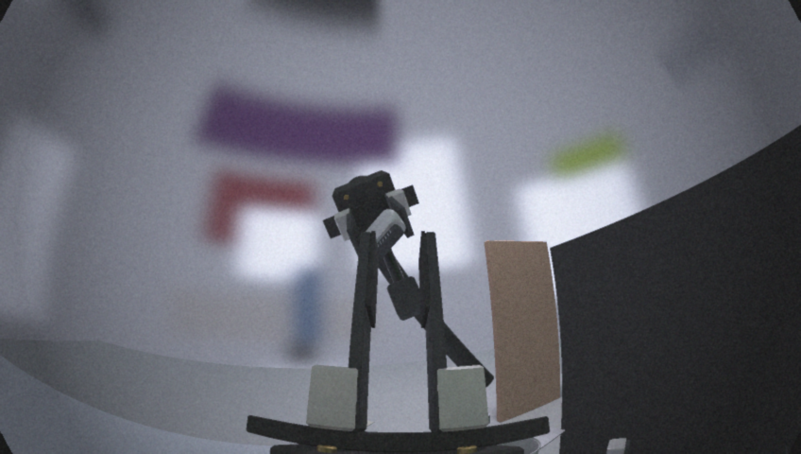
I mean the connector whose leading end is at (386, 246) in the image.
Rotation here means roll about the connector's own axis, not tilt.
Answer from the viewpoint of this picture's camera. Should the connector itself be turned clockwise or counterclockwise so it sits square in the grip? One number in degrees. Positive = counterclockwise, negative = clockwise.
-30

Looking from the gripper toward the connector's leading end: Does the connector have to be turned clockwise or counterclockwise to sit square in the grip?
Counterclockwise

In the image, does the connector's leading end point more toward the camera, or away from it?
Toward
